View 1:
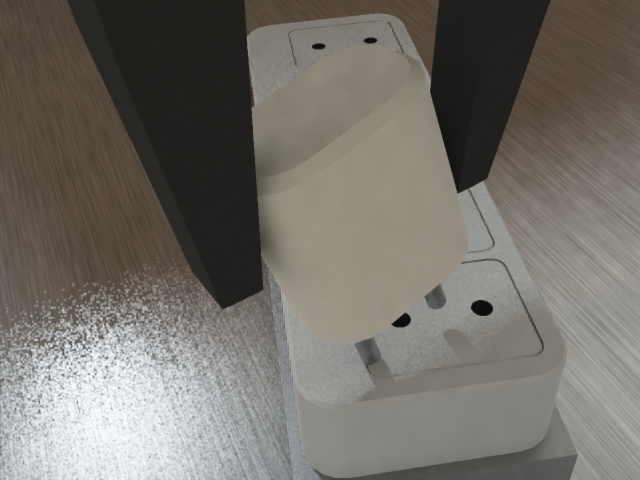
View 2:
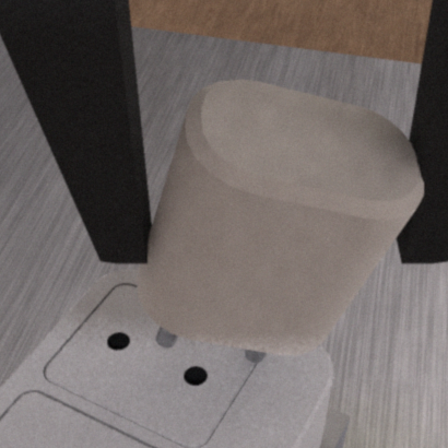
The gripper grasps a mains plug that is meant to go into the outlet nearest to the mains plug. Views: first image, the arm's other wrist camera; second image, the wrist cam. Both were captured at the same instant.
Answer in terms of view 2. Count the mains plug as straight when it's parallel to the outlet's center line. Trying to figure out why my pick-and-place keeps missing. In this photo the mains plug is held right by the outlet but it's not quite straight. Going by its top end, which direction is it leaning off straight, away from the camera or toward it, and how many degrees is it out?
Toward the camera, 8°
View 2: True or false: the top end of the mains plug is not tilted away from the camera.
True
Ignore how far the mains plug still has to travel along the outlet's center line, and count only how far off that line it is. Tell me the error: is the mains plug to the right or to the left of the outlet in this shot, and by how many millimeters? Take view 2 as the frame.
To the right, 11.3 millimeters
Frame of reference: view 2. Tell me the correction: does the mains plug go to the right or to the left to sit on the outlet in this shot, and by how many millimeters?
To the left, 11.3 millimeters
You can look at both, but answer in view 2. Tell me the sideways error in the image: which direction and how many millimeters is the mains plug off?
Right, 11.3 mm
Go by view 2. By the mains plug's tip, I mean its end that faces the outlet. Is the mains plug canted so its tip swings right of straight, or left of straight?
Left
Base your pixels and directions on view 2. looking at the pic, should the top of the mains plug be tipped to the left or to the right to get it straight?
left
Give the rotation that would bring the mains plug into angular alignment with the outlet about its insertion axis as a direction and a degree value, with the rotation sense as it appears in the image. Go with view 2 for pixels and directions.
clockwise 27 deg
